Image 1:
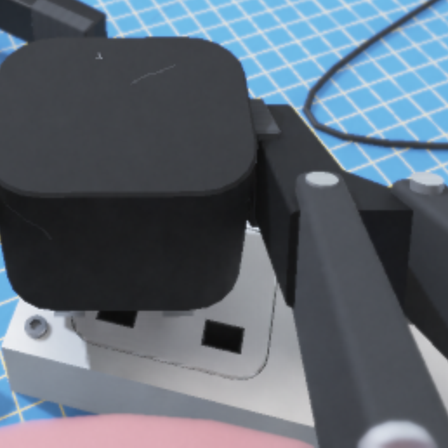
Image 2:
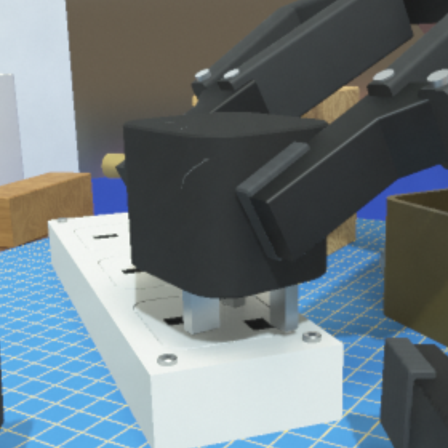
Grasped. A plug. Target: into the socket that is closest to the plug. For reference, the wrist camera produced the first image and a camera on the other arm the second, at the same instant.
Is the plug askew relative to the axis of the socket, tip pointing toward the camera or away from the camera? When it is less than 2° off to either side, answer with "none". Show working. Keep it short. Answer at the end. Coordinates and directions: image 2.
If it were straight, the plug would be seen about 70° from end-on
It's seen about 69° from end-on
Its tail end leans 70 - 69 = 1° toward the camera, so its tip points away from the camera
Final answer: none
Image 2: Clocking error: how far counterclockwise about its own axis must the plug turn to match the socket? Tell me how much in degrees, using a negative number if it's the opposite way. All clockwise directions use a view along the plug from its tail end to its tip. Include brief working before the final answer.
Across its tip, its midline runs from [188, 333] to [263, 314]
Matched to the socket, that would run from [183, 330] to [268, 317]
So it's rolled about 15° counterclockwise
Final answer: -15
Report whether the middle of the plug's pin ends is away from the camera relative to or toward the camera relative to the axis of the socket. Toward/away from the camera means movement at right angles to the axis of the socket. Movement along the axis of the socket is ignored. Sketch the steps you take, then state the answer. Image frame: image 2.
Image 2: tip at [226, 323], socket at [209, 316]
Image 1: tip at [123, 268], socket at [179, 283]
Let g be the gap along the axis, d the offset away from image 2's camera, and s the offset to the right in image 2
s ≈ 4.4 mm
In image 2 it looks -2.1 mm out along the axis: 0.94 g + 0.33 d = -2.1
In image 1 it looks -12.1 mm across the axis (right is positive): 0.9 d - 0.43 s = -12.1
Solving: g = 1.7 mm, d = -11.3 mm
Final answer: Toward
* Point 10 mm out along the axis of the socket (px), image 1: [181, 257]
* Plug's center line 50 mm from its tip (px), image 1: [120, 108]
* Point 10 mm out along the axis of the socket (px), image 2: [208, 280]
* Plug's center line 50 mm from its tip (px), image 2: [222, 123]
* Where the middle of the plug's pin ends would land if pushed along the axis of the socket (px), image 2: [227, 330]
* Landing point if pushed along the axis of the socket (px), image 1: [123, 272]
